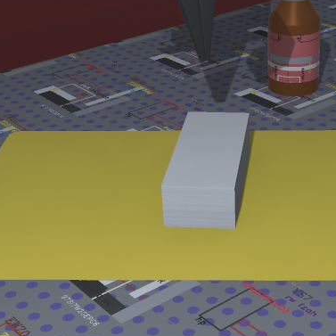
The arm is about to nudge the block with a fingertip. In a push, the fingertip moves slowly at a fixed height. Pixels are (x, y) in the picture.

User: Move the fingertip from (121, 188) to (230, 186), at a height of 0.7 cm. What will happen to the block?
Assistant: It slides, and turns counterclockwise by about 30° (seen from above).
